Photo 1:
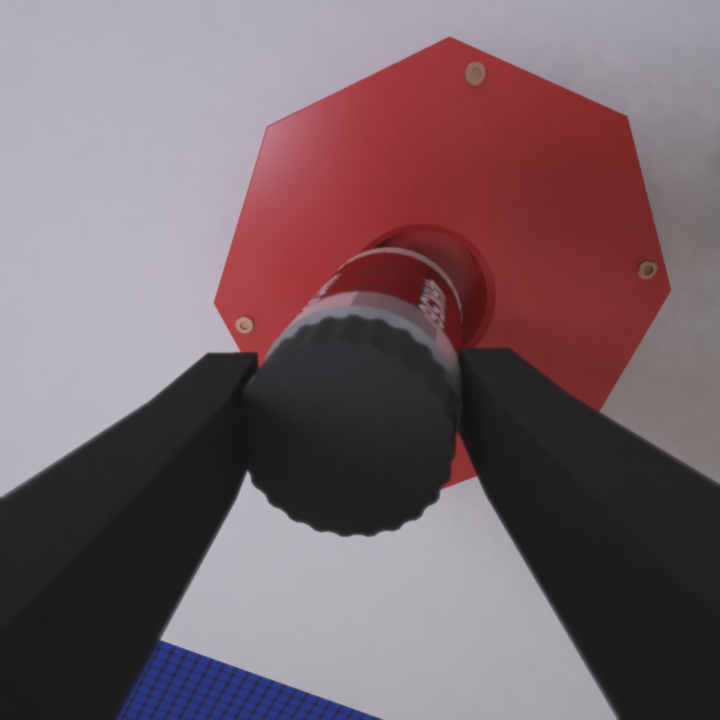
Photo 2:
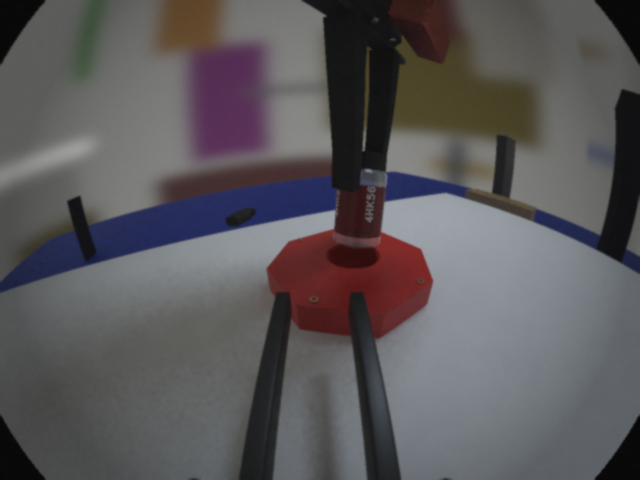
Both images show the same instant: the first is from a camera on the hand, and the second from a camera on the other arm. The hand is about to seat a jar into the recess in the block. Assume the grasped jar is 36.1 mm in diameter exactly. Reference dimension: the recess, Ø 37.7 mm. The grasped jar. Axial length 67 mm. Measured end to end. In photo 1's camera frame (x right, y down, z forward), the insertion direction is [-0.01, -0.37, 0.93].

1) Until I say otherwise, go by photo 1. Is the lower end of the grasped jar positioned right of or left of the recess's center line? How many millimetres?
8.0 mm left

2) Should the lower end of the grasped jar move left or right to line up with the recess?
Right

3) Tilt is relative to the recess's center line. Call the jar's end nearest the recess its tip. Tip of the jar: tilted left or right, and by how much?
Right by 9.6°

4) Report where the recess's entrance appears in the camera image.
(418, 302)

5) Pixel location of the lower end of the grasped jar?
(390, 315)

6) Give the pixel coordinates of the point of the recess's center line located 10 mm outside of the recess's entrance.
(422, 313)

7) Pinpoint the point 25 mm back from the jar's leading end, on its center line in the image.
(378, 349)

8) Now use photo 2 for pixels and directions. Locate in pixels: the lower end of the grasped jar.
(356, 242)

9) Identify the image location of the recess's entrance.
(353, 254)

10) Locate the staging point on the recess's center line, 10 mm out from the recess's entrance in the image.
(353, 242)

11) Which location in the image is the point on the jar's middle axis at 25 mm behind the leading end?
(359, 210)

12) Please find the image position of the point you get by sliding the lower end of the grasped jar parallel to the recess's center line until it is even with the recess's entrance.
(356, 250)

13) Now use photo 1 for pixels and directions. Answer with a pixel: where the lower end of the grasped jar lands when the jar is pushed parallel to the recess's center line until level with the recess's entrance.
(389, 308)
